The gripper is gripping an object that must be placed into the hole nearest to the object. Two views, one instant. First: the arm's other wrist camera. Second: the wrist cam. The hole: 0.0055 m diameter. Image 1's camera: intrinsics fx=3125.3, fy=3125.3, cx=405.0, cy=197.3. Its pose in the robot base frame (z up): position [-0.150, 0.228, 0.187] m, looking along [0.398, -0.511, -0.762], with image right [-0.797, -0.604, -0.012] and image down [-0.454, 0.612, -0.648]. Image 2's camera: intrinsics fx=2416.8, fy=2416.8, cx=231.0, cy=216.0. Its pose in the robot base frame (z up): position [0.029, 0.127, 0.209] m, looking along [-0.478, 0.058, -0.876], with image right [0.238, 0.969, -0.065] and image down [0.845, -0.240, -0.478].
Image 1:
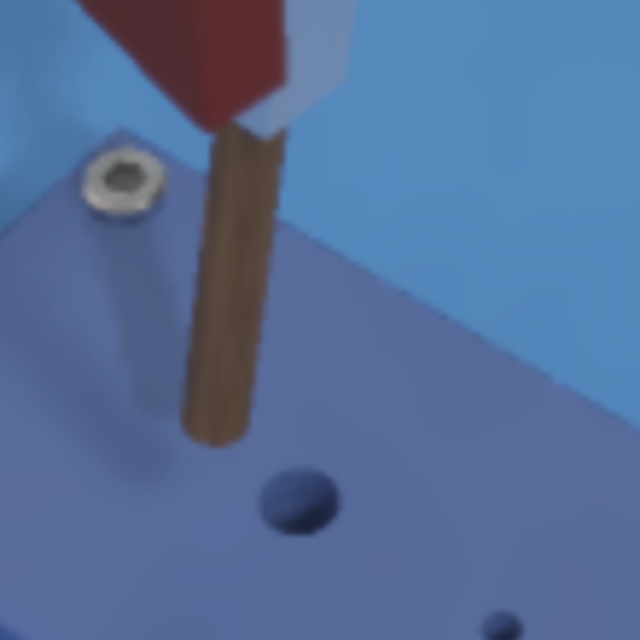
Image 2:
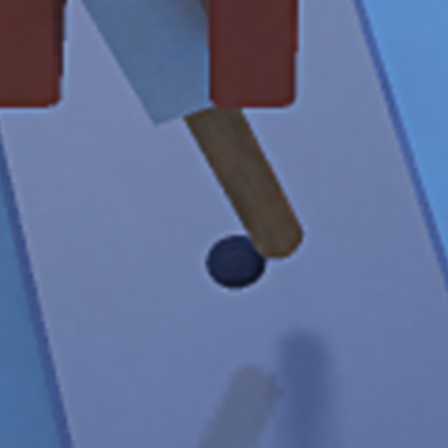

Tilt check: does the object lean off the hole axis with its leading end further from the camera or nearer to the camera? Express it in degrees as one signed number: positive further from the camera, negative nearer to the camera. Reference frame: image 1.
-6.9
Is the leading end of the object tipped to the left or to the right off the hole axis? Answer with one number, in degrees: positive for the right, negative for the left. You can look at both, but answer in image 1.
-8.5
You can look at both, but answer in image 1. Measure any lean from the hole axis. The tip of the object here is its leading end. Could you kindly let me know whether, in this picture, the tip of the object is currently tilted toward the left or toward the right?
The tip is tilted toward the left.
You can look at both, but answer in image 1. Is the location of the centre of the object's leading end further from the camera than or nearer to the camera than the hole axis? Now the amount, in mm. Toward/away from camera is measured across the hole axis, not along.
nearer, 0.1 mm
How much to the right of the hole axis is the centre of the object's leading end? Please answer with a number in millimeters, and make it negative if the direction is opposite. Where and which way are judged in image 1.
-5.0
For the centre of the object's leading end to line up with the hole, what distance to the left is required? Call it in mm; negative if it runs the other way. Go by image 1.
-5.0
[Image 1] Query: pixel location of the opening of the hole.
(299, 501)
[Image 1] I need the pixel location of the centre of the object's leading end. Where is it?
(214, 421)
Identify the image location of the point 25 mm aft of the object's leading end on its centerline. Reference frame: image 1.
(250, 125)
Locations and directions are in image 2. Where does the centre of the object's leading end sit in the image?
(278, 236)
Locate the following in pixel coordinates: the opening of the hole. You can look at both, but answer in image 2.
(236, 262)
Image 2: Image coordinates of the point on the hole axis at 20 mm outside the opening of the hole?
(220, 150)
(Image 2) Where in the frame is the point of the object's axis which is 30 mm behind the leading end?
(184, 60)
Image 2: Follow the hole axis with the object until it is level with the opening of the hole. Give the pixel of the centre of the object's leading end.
(283, 287)
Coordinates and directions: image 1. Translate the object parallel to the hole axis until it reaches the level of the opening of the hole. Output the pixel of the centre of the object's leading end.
(223, 509)
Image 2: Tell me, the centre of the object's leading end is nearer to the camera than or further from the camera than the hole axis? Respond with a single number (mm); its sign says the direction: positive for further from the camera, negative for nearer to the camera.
-3.1
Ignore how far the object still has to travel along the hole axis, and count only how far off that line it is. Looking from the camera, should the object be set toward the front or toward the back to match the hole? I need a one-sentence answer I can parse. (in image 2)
It should be set toward the back.
